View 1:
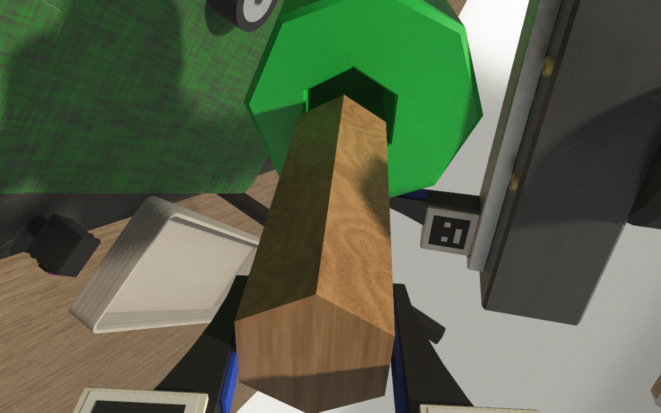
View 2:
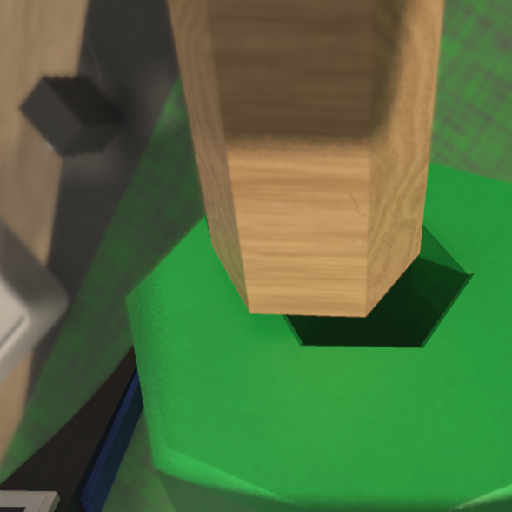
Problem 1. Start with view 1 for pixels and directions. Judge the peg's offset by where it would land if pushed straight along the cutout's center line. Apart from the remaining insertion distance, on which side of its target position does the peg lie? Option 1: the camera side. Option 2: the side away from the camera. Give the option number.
2

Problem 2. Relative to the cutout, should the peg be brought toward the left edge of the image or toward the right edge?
It should be brought toward the right edge.

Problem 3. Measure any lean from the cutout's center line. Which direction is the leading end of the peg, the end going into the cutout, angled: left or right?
right

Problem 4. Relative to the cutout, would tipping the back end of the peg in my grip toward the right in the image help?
Yes

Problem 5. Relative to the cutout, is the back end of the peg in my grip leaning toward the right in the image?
No
